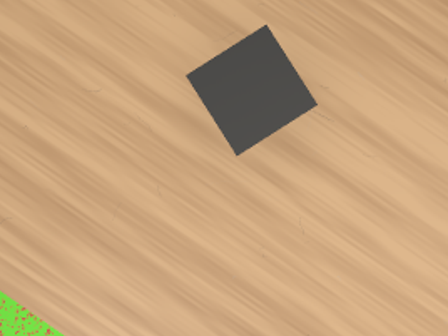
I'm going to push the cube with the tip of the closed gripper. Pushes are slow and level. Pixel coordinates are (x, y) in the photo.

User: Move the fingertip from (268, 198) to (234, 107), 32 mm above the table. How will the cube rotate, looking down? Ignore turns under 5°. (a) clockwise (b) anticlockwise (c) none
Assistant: a
